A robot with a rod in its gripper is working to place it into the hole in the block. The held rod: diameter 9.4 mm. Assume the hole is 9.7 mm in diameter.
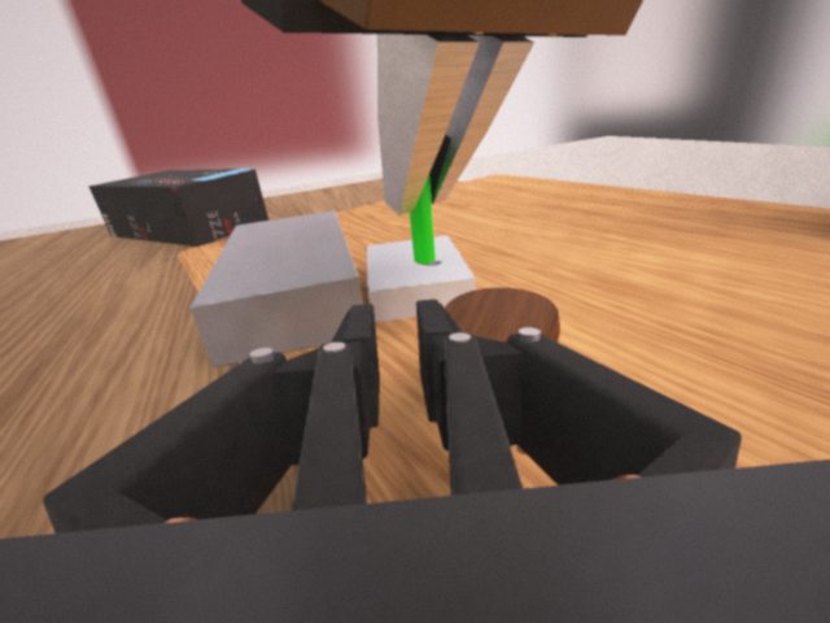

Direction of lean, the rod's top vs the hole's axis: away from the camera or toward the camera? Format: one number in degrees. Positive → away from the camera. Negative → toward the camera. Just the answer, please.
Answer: 0
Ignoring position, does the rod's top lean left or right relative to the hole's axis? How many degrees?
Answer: 0 deg
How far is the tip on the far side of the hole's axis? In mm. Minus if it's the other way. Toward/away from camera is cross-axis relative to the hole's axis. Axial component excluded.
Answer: -46.7
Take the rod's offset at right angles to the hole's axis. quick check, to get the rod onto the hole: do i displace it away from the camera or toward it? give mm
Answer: away from the camera, 46.7 mm
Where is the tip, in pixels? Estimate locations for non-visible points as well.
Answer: (424, 261)
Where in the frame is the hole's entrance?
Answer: (432, 262)
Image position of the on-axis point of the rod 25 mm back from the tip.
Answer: (419, 202)
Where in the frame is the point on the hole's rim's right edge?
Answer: (441, 261)
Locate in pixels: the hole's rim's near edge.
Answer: (432, 265)
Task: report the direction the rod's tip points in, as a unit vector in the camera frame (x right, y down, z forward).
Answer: [0.10, 0.88, 0.46]
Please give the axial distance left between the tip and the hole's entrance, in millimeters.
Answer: 18.7 mm
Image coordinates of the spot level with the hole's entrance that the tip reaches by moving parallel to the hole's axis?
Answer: (428, 300)
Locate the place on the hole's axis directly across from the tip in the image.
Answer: (429, 229)
